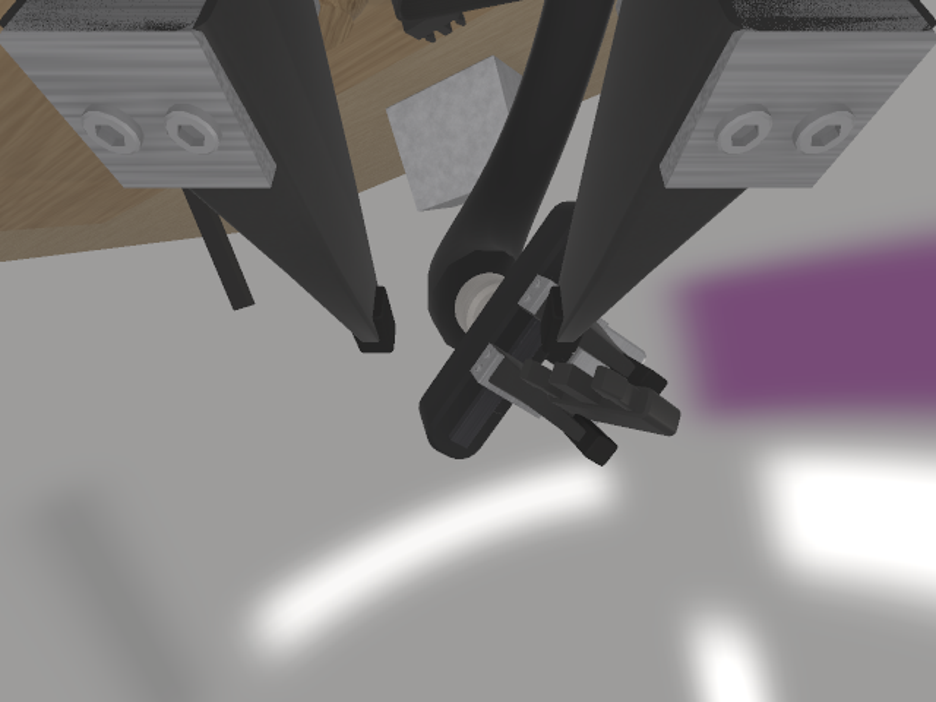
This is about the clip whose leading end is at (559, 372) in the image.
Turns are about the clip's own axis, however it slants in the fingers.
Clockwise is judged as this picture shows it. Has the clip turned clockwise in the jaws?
No
